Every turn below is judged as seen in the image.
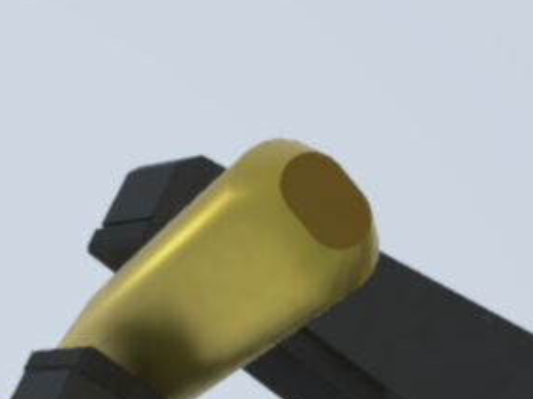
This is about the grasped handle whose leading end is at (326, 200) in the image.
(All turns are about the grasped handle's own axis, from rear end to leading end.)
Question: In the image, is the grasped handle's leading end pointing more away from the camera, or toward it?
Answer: Toward
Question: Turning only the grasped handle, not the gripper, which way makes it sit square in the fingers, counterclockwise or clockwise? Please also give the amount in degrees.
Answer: 22° counterclockwise
